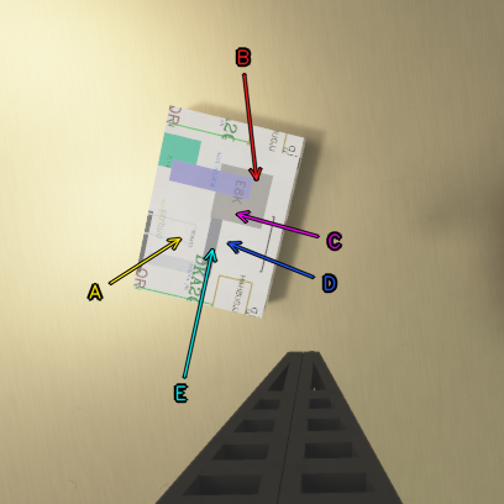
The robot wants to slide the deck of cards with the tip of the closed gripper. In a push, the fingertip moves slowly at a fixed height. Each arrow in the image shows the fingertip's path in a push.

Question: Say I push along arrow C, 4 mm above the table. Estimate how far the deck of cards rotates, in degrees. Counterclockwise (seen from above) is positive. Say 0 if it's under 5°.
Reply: 0

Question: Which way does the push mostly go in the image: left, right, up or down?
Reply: left

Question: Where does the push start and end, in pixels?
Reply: From (317, 236) to (237, 214)
